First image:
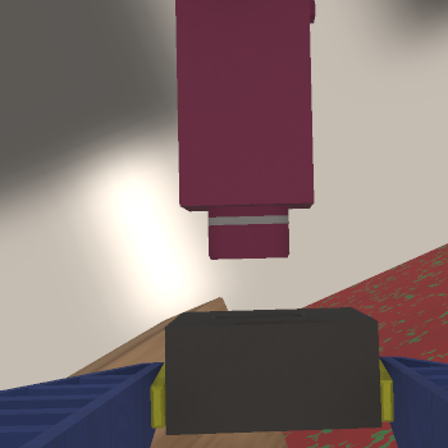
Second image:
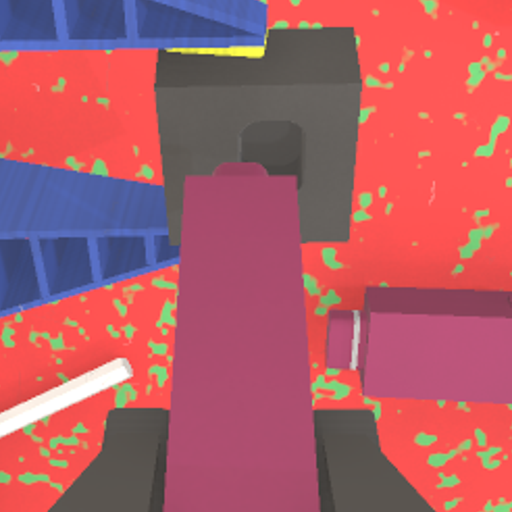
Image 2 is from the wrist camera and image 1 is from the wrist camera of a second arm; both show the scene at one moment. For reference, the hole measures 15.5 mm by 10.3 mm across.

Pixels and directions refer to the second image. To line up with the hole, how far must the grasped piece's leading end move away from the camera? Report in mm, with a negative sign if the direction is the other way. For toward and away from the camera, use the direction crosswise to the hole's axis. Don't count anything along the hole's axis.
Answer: +1.5

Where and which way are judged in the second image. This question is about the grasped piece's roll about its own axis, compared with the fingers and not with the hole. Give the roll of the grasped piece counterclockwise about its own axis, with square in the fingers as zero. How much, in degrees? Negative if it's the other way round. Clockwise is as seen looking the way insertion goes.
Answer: 0.0

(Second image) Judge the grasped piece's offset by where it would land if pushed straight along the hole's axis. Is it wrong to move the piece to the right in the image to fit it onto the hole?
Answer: No

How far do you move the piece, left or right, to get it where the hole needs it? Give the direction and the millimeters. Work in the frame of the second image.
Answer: 5.2 mm right

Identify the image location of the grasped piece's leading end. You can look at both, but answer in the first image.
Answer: (249, 258)

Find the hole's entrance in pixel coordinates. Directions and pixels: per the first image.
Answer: (258, 315)

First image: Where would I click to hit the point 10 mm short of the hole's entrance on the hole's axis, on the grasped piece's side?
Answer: (257, 257)

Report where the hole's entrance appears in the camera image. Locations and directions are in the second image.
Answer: (272, 161)

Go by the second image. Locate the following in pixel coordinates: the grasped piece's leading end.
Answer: (240, 195)

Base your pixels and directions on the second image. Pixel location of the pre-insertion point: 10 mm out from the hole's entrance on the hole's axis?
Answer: (273, 201)

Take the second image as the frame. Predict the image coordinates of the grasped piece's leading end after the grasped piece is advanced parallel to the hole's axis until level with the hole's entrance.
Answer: (239, 155)

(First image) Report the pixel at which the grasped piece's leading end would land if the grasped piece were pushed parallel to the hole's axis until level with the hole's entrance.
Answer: (250, 317)
